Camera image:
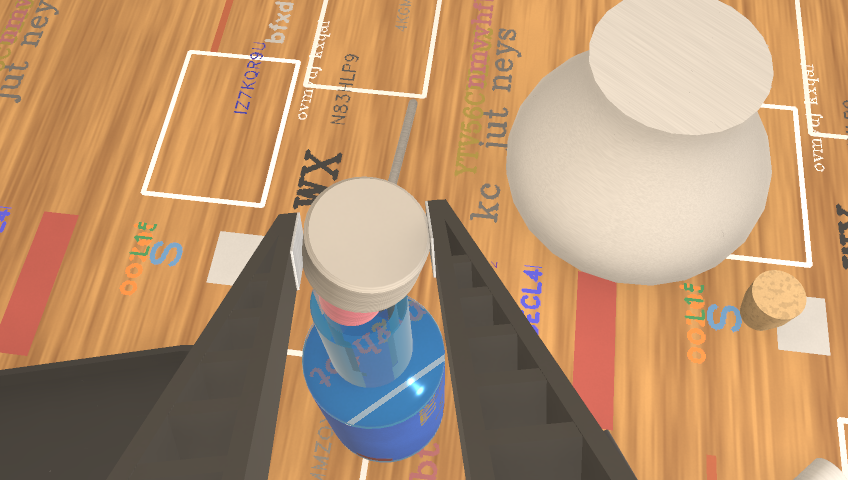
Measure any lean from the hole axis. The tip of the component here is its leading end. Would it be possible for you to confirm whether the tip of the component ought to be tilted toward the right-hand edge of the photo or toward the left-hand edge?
It ought to be tilted toward the right-hand edge.
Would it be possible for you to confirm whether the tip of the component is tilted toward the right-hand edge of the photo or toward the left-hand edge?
It is tilted toward the left-hand edge.
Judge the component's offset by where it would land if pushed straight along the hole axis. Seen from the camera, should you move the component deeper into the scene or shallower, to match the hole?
Deeper
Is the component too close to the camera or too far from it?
Too close
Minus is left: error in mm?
-1.6 mm
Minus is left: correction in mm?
1.6 mm
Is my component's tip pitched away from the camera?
Yes.
